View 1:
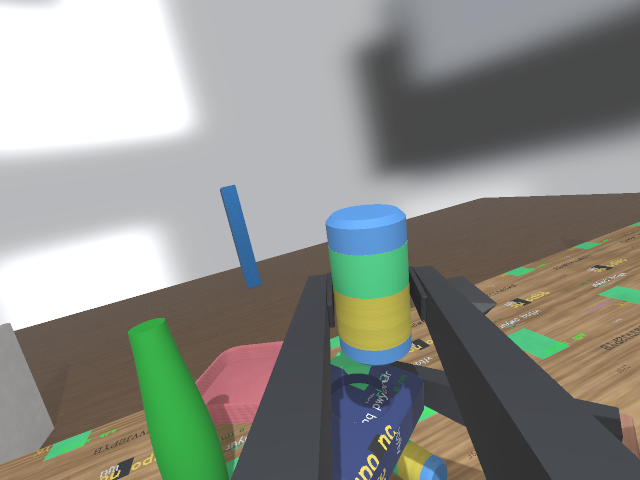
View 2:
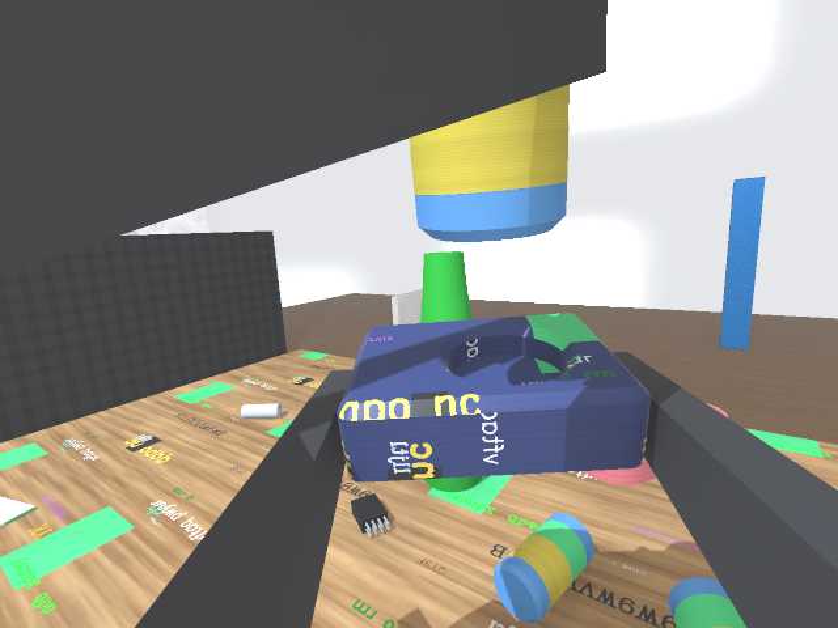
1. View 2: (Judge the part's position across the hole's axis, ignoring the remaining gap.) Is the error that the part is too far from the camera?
No
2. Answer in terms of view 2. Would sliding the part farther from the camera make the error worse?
No
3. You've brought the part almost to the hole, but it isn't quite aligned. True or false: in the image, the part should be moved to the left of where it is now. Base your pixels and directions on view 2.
False
